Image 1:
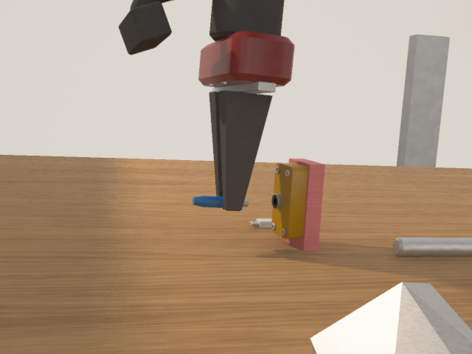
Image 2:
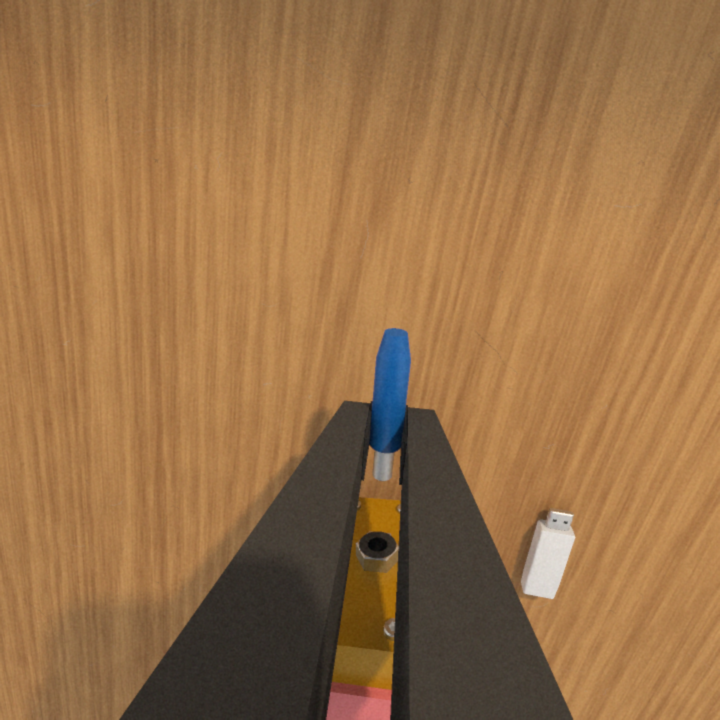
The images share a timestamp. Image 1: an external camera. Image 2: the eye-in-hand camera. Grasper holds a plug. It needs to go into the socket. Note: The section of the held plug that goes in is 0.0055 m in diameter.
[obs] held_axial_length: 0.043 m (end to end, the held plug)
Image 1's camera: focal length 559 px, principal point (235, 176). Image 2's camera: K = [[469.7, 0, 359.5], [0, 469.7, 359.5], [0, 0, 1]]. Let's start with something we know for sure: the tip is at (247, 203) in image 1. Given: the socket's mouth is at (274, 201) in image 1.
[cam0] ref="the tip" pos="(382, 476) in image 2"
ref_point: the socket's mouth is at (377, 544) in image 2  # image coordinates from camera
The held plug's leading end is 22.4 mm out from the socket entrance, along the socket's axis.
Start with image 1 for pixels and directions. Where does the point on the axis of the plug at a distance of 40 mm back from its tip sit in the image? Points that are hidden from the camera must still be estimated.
(197, 201)

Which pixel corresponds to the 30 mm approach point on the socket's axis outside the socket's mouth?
(239, 202)

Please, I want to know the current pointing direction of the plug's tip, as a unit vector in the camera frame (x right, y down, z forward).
[0.95, 0.06, 0.31]

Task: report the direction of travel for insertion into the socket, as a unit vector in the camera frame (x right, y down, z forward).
[0.92, -0.01, 0.39]

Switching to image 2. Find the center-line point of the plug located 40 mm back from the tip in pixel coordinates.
(394, 344)

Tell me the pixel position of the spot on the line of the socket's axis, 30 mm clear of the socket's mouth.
(377, 455)

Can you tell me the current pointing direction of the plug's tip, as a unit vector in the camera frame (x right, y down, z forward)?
[-0.06, 0.91, 0.41]

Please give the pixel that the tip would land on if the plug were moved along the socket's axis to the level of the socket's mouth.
(382, 541)

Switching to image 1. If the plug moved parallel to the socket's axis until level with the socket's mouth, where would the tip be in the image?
(274, 202)

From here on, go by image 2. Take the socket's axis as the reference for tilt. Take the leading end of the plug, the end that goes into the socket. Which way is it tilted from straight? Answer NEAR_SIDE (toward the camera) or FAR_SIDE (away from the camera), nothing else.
FAR_SIDE

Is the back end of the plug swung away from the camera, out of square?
No

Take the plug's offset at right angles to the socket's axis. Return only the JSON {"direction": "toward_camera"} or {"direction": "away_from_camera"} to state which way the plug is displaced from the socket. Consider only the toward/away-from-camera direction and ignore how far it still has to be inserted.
{"direction": "away_from_camera"}

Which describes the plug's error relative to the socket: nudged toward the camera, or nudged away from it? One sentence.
It's nudged away from the camera.

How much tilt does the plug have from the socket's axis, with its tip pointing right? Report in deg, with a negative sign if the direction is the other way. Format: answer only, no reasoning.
-5

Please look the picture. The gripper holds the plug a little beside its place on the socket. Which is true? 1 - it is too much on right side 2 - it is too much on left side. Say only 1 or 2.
1

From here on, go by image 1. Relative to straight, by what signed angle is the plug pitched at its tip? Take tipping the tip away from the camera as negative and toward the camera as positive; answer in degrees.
+4°

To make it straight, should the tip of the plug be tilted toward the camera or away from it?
The tip should be tilted 4° away from the camera.
